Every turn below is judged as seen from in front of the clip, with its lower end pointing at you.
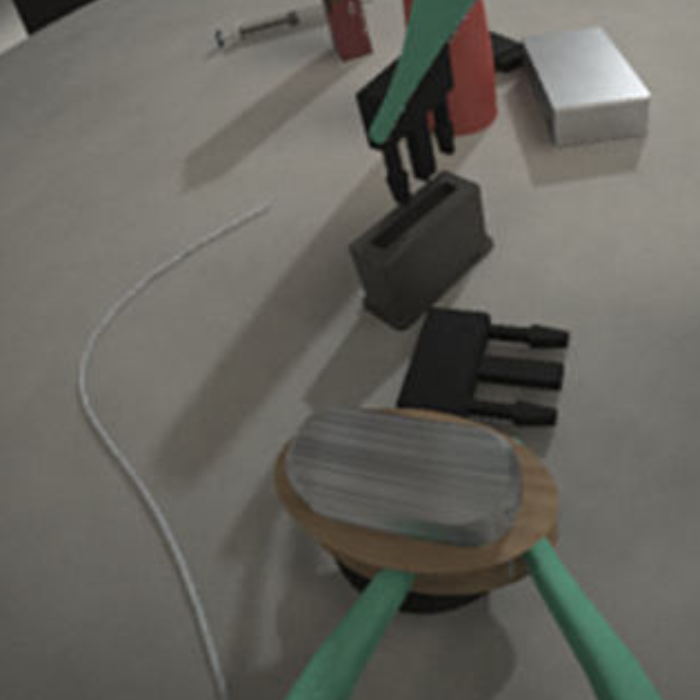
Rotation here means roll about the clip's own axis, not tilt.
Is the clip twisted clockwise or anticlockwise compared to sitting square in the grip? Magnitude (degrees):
Anticlockwise, 11°
